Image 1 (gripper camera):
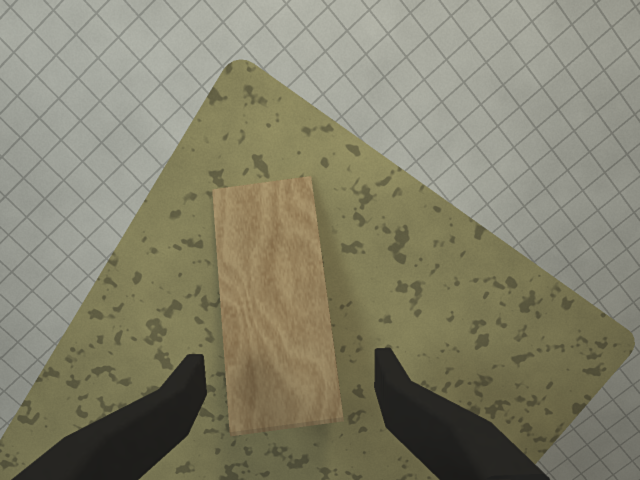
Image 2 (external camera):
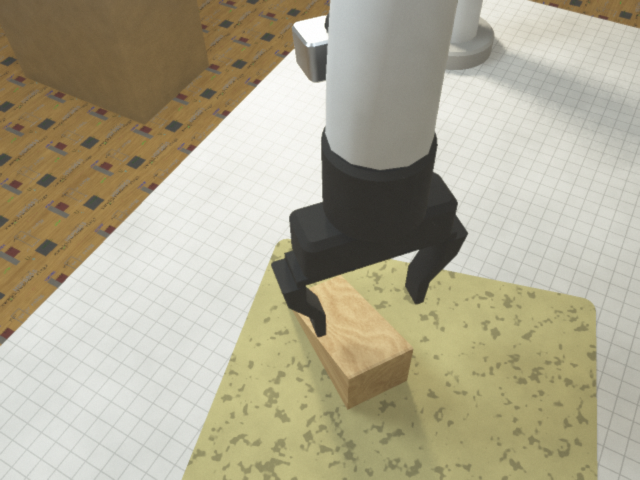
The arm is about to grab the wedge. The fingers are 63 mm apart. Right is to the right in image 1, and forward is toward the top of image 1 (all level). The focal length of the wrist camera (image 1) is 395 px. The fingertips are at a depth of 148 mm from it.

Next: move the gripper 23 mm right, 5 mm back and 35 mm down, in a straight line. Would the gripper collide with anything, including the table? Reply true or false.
true
